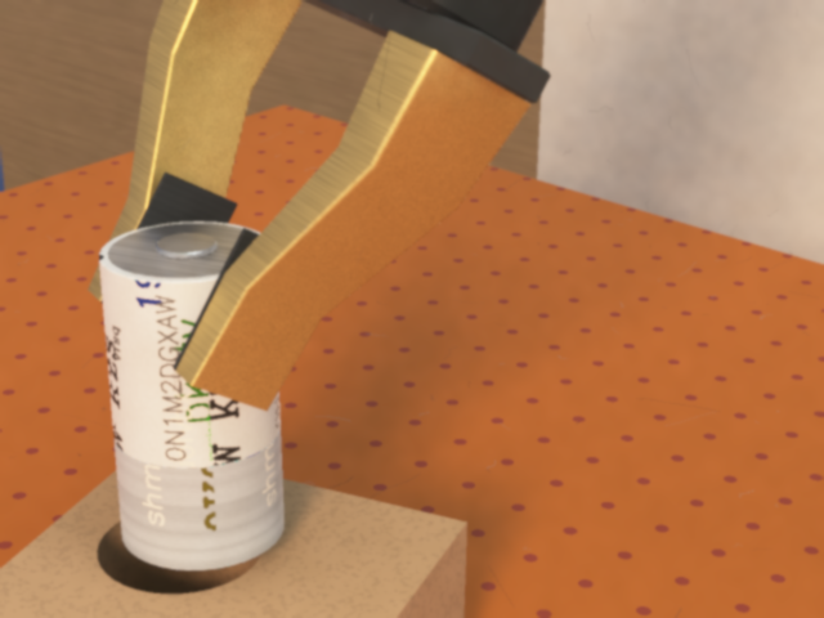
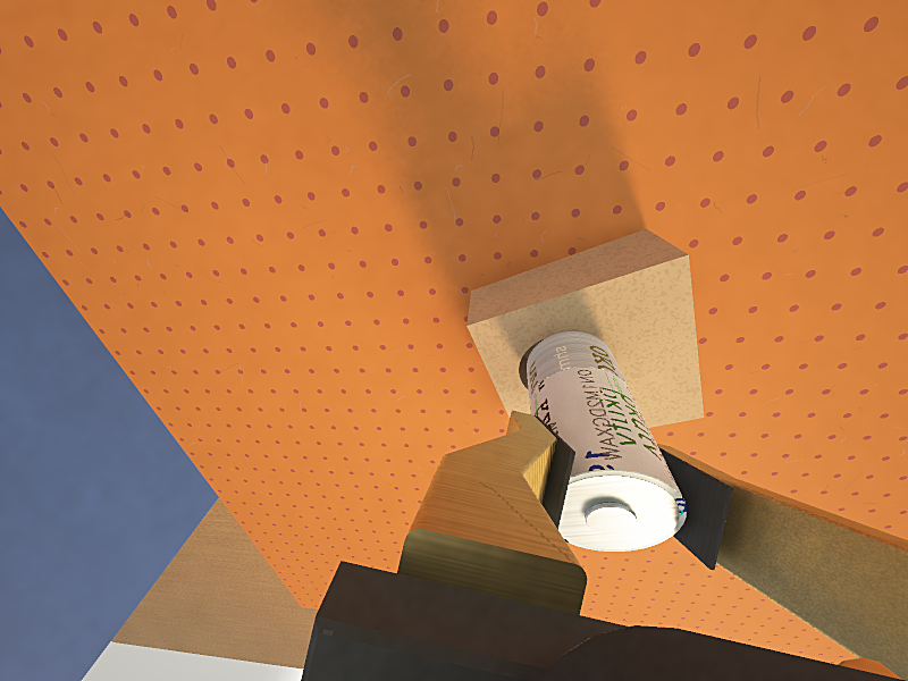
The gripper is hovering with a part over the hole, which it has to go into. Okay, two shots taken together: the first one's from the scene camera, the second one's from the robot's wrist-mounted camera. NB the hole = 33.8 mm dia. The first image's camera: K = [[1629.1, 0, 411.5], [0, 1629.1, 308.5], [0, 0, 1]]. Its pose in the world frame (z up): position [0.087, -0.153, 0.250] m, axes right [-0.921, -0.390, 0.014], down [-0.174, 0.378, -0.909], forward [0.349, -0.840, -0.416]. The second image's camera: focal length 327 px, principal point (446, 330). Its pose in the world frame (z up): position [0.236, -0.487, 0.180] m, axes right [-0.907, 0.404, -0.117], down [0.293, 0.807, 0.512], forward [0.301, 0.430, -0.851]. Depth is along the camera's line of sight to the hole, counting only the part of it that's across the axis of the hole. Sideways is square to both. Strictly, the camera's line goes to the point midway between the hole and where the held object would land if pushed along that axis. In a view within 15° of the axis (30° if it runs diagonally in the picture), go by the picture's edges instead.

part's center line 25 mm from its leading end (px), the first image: (196, 419)
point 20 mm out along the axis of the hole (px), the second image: (569, 403)
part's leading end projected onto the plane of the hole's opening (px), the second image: (567, 361)
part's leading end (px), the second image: (568, 366)
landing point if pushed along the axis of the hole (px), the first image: (204, 543)

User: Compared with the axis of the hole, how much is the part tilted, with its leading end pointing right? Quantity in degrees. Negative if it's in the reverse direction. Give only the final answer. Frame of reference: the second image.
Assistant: 2

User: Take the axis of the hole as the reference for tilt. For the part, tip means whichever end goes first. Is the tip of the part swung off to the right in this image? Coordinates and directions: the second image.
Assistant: Yes.

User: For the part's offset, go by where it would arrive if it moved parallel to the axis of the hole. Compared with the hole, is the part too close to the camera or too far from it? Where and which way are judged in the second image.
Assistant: Too close

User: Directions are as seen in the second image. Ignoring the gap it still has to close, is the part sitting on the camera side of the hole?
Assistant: Yes
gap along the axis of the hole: 3.4 mm
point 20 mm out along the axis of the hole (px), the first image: (176, 461)
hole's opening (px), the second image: (559, 369)
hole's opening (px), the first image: (180, 546)
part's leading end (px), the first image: (203, 528)

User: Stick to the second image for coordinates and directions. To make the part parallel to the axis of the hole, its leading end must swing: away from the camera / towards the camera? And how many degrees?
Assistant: 1° towards

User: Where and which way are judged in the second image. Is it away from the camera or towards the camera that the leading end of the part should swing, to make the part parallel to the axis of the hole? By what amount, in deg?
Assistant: 1° towards
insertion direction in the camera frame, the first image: [-0.01, 0.91, 0.42]
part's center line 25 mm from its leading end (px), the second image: (580, 410)
